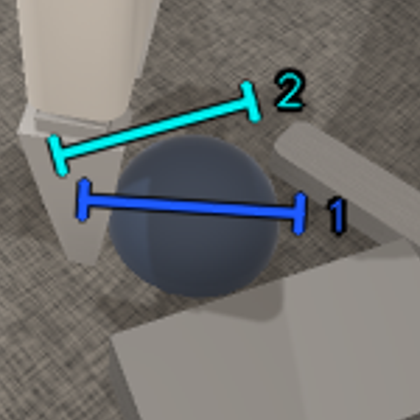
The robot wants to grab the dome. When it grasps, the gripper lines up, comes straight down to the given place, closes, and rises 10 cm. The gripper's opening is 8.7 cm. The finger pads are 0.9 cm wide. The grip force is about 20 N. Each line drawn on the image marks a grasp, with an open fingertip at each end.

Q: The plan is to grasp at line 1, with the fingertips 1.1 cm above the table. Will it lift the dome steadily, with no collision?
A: Yes.
